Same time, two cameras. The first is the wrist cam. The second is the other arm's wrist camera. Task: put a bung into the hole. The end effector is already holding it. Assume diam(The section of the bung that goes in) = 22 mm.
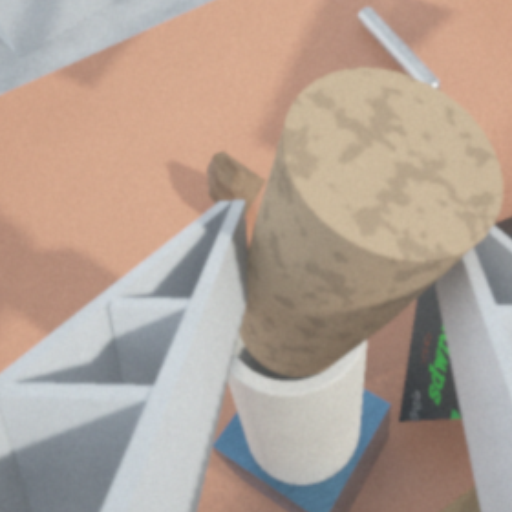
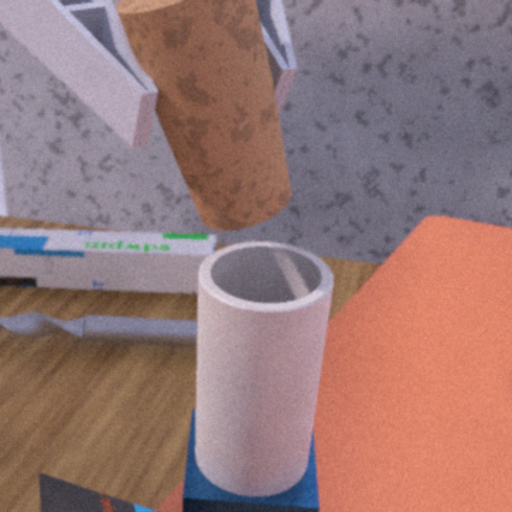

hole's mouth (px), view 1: [291, 320]
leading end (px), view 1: [295, 317]
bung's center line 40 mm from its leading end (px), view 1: [383, 177]
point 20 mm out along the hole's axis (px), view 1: [283, 258]
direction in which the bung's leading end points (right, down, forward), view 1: [-0.27, 0.52, 0.81]
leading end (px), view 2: [245, 204]
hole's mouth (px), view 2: [265, 273]
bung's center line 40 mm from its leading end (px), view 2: [187, 6]
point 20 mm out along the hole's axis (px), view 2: [272, 183]
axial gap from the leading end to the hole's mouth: 13 mm
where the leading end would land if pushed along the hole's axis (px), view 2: [242, 260]
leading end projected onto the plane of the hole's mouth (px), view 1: [299, 354]
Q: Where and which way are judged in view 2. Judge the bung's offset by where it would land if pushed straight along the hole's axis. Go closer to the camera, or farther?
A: Closer.
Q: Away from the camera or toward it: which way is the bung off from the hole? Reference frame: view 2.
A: away
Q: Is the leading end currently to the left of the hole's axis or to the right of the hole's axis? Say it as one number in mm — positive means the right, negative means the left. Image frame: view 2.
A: -5
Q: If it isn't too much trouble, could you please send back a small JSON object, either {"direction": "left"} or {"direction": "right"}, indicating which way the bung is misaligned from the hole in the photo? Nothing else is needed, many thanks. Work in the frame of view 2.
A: {"direction": "left"}
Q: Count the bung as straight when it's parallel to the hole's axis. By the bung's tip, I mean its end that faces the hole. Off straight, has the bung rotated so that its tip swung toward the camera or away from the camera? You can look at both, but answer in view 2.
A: Away from the camera
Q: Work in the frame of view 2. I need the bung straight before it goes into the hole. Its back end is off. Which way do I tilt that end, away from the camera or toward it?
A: Away from the camera.
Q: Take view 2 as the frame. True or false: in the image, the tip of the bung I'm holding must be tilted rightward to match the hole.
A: False
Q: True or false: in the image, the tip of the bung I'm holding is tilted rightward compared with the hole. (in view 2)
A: True
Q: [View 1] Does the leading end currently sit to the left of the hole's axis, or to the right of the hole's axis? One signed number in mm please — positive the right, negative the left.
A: 1
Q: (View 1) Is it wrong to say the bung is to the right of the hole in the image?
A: No
